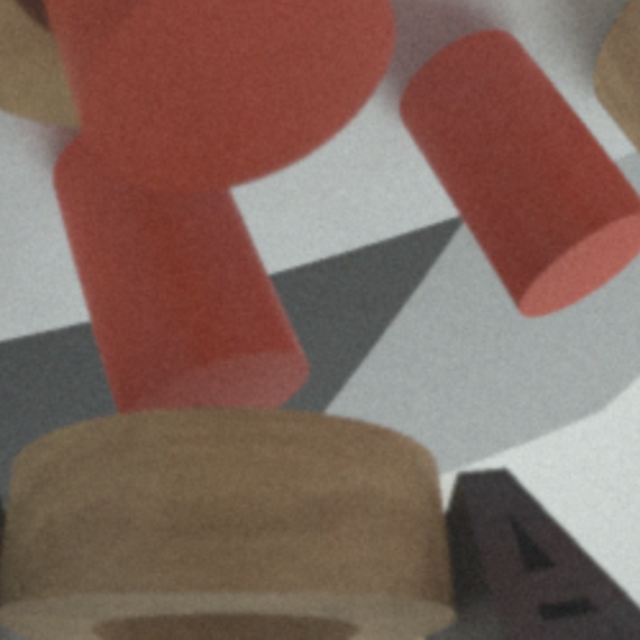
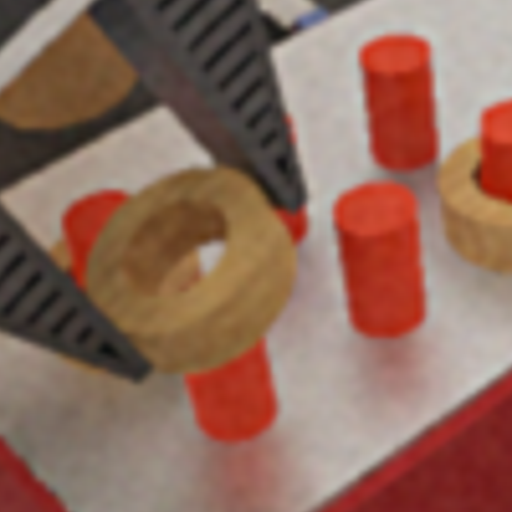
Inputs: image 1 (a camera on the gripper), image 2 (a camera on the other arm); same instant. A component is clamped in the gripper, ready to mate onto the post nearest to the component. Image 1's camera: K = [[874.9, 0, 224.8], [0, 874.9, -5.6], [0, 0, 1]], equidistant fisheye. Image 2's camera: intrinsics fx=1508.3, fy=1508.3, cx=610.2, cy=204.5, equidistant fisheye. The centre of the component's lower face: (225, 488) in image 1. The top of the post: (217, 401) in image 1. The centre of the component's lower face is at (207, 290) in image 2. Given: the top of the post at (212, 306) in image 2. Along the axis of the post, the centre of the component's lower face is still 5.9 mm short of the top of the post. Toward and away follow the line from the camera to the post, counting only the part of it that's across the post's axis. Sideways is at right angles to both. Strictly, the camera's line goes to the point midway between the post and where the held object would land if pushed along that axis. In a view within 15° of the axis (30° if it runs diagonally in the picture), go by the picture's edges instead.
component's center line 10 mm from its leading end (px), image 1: (225, 619)
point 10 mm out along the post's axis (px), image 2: (200, 257)

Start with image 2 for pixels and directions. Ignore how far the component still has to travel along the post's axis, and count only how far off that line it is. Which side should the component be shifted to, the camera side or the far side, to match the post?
The far side, 2.8 mm.

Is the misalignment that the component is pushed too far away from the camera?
No

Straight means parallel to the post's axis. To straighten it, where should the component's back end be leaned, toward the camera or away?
It should be leaned away from the camera.

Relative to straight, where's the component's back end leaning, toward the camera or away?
It's leaning toward the camera.
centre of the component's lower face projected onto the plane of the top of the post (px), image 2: (214, 318)
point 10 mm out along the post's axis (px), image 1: (266, 524)
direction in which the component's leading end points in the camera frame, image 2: [0.25, 0.60, 0.76]
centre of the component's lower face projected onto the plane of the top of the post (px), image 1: (199, 419)

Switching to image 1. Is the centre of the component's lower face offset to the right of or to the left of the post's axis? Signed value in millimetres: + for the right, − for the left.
-1.7

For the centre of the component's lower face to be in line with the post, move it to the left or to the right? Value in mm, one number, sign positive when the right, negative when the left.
1.7
